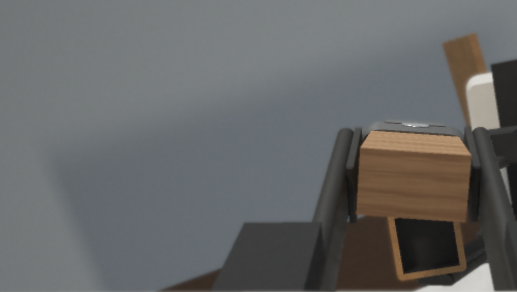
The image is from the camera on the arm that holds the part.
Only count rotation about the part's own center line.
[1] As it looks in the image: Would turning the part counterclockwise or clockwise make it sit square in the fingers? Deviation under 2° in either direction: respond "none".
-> Counterclockwise
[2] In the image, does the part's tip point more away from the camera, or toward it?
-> Away
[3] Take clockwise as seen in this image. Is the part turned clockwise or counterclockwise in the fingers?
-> Clockwise
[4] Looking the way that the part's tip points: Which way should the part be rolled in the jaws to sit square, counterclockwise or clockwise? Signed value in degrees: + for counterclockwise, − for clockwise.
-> 4
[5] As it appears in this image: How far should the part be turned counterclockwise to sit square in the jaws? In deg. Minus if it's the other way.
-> 4
